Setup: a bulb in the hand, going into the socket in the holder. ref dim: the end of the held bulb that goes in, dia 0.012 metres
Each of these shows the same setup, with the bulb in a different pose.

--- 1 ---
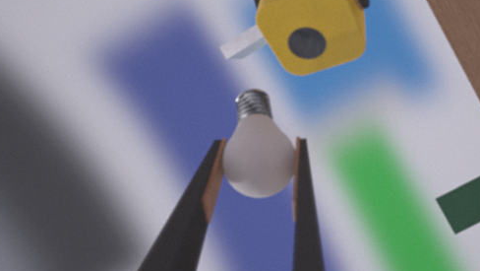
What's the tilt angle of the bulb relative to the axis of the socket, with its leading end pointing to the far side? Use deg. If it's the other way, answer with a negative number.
-1
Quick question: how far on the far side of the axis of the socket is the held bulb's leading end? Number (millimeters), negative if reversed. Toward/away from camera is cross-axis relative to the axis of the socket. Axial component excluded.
+23.9
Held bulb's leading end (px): [253, 99]

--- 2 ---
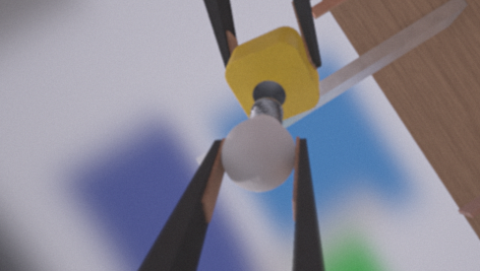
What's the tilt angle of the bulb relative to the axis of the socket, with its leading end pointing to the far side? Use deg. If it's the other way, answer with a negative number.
-1
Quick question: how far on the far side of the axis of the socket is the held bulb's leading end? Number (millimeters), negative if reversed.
+2.2
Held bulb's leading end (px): [267, 111]

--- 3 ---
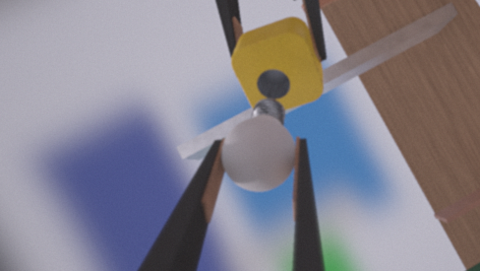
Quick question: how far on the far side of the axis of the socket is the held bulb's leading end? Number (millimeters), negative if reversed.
+5.8
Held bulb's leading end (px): [269, 111]

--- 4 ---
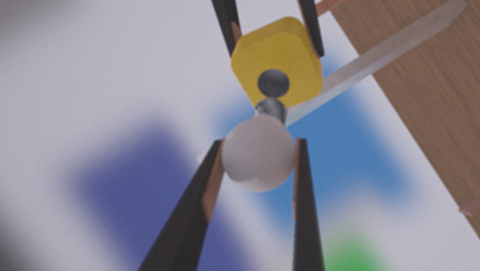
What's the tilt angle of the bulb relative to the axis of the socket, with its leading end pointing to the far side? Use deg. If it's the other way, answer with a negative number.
-2
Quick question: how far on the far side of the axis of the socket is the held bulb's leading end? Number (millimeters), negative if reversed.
+4.1
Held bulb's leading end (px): [271, 110]

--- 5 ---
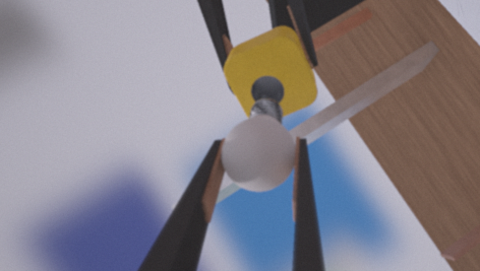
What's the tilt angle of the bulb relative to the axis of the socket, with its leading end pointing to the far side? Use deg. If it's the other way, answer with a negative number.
-7
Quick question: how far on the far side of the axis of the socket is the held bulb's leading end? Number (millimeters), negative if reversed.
+4.5
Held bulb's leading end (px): [267, 111]

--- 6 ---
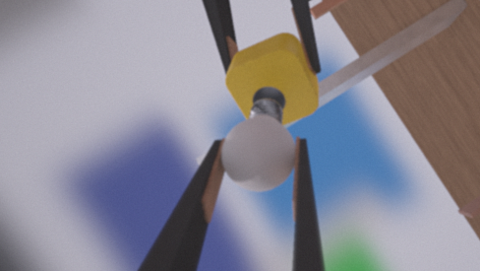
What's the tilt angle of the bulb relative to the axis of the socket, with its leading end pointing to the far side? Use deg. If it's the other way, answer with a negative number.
0
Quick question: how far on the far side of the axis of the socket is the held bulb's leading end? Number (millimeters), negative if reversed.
0.0
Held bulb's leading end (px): [267, 111]

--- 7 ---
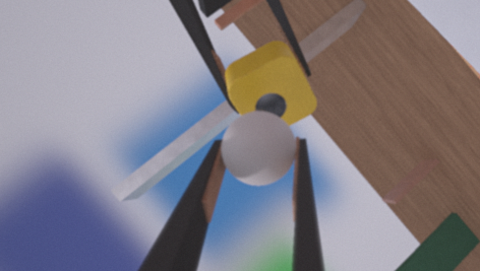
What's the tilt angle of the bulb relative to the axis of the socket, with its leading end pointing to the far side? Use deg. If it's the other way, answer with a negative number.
+16
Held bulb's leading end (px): [259, 124]

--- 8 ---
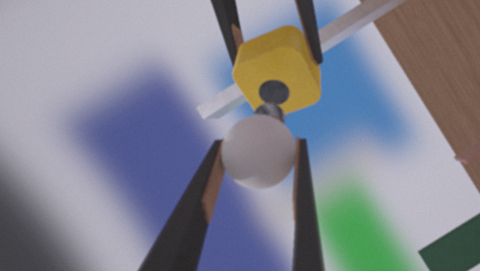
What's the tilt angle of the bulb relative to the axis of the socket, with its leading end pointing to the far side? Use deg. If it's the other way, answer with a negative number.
+13
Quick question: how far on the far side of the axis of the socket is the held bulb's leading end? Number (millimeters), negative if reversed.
-1.9
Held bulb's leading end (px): [269, 116]
